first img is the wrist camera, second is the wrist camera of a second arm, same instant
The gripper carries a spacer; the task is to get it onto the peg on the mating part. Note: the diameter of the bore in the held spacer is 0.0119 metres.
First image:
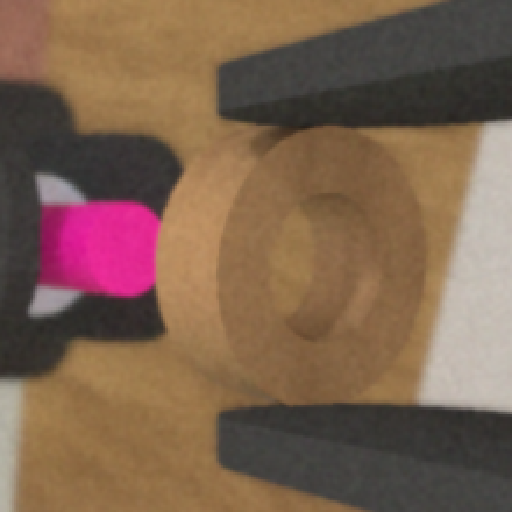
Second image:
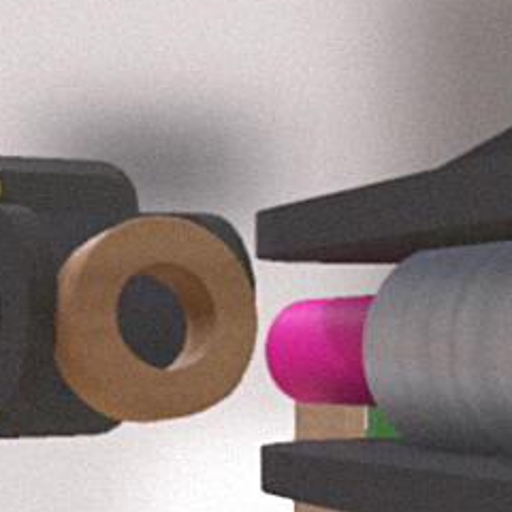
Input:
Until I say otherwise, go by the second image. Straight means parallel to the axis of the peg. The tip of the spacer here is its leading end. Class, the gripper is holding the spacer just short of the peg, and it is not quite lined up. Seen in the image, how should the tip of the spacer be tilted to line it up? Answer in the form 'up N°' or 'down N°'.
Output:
down 6°
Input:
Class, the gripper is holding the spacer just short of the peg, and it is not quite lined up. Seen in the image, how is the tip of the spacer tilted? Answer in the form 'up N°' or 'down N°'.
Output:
up 6°
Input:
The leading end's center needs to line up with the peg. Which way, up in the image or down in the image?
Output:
Down
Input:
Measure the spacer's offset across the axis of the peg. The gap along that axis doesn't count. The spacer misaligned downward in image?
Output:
No
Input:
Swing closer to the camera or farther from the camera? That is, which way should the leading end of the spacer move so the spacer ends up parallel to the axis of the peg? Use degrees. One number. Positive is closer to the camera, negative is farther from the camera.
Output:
-3
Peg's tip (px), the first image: (127, 249)
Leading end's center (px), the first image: (260, 259)
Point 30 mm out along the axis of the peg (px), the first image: (311, 258)
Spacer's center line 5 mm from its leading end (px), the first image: (302, 264)
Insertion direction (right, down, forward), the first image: [-0.43, 0.01, 0.90]
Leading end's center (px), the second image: (166, 315)
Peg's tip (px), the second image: (309, 351)
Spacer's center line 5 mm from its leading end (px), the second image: (149, 321)
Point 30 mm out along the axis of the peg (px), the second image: (160, 352)
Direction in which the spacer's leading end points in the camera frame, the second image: [0.32, -0.17, -0.93]
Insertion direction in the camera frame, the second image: [0.38, -0.06, -0.92]
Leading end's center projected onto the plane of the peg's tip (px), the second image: (310, 306)
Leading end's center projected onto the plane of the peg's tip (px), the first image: (92, 250)
